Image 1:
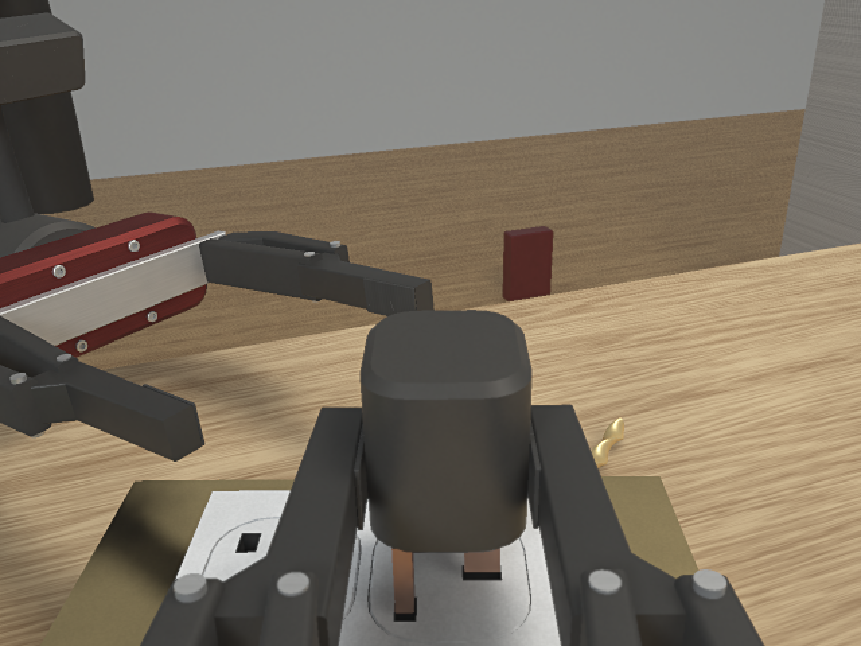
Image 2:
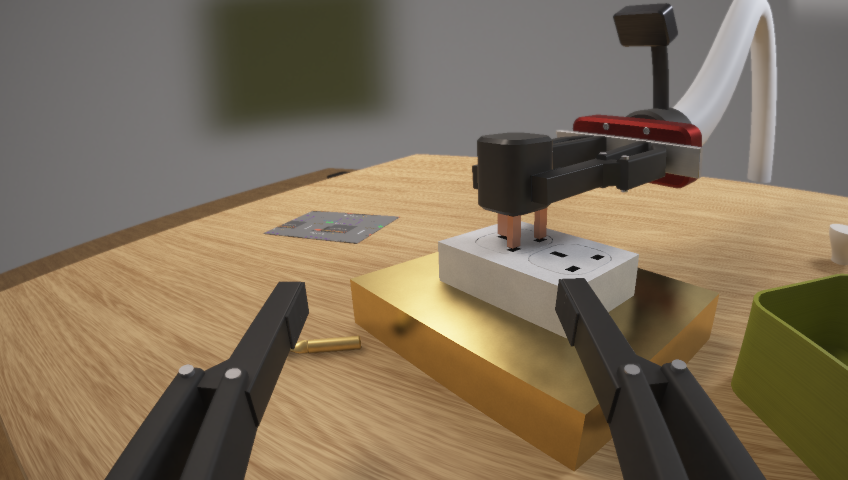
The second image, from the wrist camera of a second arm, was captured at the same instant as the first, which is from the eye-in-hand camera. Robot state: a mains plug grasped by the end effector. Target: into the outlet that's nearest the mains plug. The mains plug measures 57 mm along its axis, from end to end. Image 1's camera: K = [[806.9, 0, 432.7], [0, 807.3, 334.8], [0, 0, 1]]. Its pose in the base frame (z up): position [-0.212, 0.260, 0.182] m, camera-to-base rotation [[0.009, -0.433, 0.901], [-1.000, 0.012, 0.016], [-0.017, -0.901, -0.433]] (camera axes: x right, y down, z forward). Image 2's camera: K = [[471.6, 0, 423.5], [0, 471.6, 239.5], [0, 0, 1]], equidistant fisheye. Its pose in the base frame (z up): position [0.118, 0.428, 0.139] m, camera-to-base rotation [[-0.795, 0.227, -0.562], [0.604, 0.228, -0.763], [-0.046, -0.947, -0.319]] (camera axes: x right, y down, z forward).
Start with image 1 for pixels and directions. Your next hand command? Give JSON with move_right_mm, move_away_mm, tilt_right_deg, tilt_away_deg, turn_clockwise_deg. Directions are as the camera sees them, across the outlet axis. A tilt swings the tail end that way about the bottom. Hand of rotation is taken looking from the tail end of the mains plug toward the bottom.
{"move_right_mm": 0.0, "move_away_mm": -0.2, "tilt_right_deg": 0, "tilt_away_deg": 0, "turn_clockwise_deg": 0}
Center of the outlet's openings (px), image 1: (449, 573)
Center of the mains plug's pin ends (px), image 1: (448, 567)
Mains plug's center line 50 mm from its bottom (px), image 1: (445, 374)
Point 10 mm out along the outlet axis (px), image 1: (448, 538)
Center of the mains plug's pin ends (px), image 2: (514, 238)
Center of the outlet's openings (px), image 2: (514, 240)
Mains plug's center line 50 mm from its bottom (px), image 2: (515, 148)
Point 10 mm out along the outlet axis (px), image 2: (514, 223)
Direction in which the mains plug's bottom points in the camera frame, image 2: [0.04, 0.95, 0.32]
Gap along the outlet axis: 1.4 mm
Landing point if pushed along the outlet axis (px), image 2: (514, 240)
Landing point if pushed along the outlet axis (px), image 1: (448, 572)
